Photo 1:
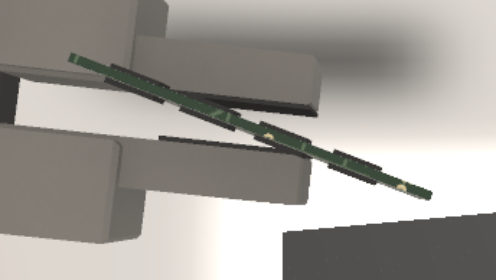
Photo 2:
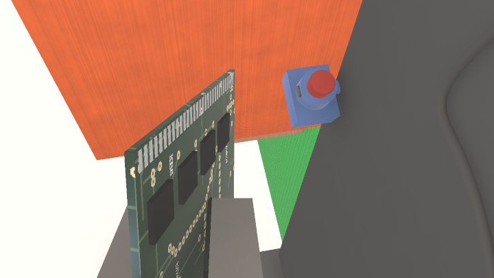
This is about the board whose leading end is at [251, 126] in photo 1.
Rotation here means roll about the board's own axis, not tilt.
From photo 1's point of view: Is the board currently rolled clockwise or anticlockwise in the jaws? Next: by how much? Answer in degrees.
15 degrees clockwise
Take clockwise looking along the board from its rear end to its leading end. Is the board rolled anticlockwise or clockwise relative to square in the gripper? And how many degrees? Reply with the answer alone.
15 degrees anticlockwise
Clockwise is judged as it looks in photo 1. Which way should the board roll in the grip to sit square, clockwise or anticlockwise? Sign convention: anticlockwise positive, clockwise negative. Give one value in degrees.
+15
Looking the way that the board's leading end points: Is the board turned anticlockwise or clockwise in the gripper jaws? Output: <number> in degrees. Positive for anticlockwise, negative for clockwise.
+15
